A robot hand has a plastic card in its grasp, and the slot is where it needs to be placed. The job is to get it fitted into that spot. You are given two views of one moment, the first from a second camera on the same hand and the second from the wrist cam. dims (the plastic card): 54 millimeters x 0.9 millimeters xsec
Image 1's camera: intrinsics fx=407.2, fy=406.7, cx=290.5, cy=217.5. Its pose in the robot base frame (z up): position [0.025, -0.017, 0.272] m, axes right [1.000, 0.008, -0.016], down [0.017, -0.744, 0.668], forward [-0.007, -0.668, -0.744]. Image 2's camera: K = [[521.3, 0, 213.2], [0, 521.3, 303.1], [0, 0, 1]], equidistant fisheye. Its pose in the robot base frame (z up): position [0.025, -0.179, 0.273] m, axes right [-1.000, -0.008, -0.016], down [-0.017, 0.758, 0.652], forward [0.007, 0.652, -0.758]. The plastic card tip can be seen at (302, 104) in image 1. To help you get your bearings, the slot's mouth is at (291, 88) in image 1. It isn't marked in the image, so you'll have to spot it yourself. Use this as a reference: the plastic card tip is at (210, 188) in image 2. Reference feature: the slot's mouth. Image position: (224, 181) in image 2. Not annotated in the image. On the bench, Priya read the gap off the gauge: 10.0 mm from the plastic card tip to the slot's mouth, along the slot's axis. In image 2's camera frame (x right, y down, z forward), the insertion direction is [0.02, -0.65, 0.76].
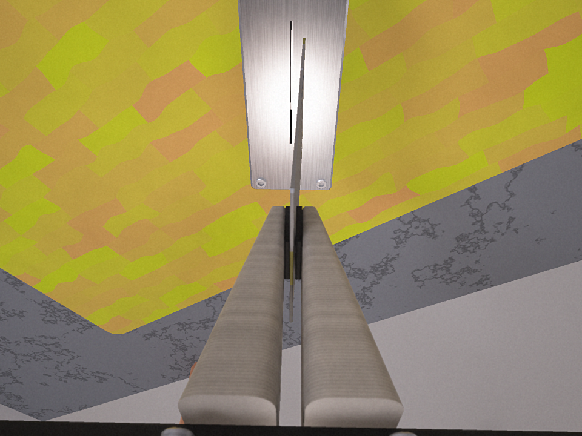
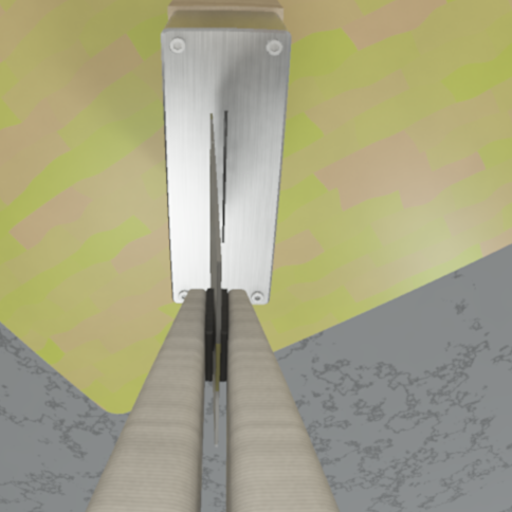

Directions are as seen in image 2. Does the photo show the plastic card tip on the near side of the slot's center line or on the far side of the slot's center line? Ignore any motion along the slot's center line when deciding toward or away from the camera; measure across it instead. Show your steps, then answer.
Image 2: tip at (210, 188), slot at (224, 181)
Image 1: tip at (302, 104), slot at (291, 88)
Let g be the gap along the axis, d the offset away from image 2's camera, and s the offset to the right in image 2
s ≈ -4.7 mm
In image 2 it looks 2.5 mm out along the axis: 0.46 g + 0.89 d + 0.02 s = 2.5
In image 1 it looks 6.1 mm out along the axis: 0.41 g - 0.91 d + 0.02 s = 6.1
Solving: g = 10.0 mm, d = -2.3 mm
Answer: near side

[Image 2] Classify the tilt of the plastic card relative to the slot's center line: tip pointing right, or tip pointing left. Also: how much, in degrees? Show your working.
Tip at (210, 188)
50 mm back along its center line: (214, 271)
If it were straight, that would be at (206, 278)
The difference has a component of 7.0 px right
At about 3.82 px/mm, that's 7.0 / 3.82 = 1.8 mm
Its rear end leans asin(1.8 / 50) = 2° that way, so its tip points left
Answer: 2 degrees left

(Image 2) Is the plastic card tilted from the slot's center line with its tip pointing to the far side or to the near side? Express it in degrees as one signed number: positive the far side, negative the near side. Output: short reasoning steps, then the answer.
If it were straight, the plastic card would be seen about 28° from end-on
It's seen about 26° from end-on
Its rear end leans 28 - 26 = 2° to the near side, so its tip points to the far side
Answer: 2

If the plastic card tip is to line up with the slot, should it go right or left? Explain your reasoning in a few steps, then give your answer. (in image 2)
Tip at (210, 188), slot at (224, 181)
Gap along the axis ≈ 10.0 mm
Pushed straight in, it lands at (211, 175)
Its miss has a component of 13.2 px left
Scale that way ≈ 2.79 px/mm
Offset = 13.2 / 2.79 = 4.7 mm
Answer: right
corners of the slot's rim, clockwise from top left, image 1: (290, 23), (293, 23), (292, 141), (289, 141)
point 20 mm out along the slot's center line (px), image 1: (290, 110)
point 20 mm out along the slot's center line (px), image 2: (224, 208)
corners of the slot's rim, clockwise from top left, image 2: (224, 113), (227, 113), (224, 240), (221, 240)
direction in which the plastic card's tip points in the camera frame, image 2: [-0.02, -0.62, 0.79]
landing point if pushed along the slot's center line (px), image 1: (302, 93)

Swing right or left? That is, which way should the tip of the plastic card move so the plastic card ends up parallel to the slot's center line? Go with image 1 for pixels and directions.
left

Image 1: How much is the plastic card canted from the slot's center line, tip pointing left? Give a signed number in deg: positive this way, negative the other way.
-2
